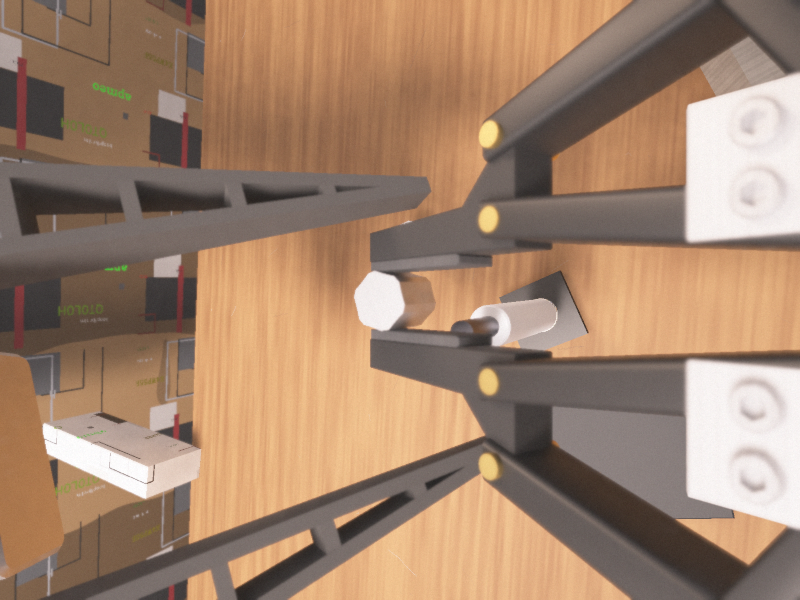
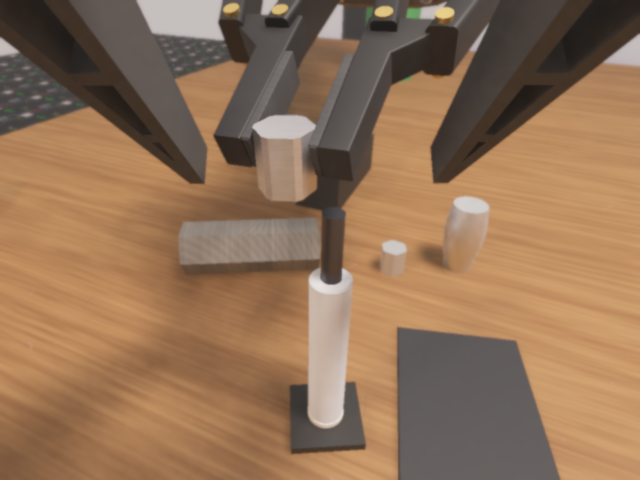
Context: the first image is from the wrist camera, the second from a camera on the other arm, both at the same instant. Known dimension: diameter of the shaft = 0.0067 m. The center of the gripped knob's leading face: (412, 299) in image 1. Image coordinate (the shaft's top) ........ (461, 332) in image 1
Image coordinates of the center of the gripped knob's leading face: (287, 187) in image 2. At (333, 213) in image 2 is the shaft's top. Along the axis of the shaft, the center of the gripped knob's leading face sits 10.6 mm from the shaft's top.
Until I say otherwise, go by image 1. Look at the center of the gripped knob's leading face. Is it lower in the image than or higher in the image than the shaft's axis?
Higher
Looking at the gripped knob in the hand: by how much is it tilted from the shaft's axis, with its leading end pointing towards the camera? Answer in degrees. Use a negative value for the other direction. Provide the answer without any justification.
4
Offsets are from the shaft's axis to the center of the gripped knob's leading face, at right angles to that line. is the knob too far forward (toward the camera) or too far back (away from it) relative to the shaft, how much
too far back, 8.2 mm
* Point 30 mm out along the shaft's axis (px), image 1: (412, 343)
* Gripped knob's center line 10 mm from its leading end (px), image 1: (392, 300)
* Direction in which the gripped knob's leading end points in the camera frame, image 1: [0.52, -0.03, 0.85]
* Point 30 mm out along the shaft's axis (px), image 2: (338, 103)
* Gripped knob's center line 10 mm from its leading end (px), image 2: (285, 150)
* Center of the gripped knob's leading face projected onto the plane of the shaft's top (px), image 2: (288, 223)
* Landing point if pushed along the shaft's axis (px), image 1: (429, 298)
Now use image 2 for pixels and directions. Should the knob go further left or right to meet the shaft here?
right
